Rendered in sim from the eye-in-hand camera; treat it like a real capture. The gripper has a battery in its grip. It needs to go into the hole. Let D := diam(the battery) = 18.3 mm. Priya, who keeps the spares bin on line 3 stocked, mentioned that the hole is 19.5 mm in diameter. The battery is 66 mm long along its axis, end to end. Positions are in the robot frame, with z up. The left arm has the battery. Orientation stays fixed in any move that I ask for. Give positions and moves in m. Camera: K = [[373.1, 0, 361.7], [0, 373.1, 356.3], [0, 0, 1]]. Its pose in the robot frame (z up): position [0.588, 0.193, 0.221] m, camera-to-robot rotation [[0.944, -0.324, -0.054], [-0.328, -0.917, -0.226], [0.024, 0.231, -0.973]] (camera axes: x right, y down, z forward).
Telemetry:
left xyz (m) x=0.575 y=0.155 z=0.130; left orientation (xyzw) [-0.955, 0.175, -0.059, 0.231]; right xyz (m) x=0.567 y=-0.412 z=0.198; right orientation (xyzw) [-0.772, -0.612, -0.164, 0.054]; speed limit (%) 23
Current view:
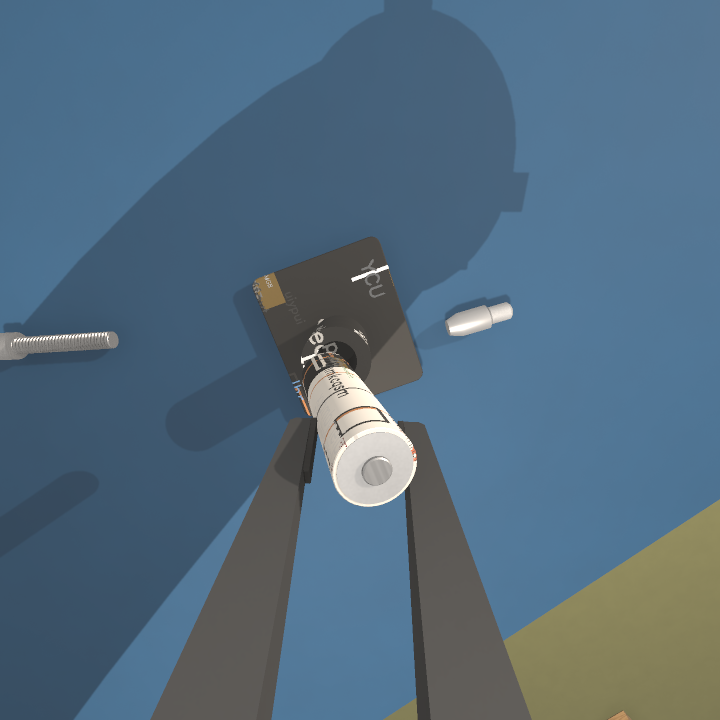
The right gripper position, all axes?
x=0.567 y=-0.412 z=0.198
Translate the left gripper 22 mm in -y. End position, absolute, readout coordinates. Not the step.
x=0.575 y=0.133 z=0.130
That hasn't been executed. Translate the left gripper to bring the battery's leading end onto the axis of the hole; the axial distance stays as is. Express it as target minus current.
x=0.001 y=-0.004 z=0.000
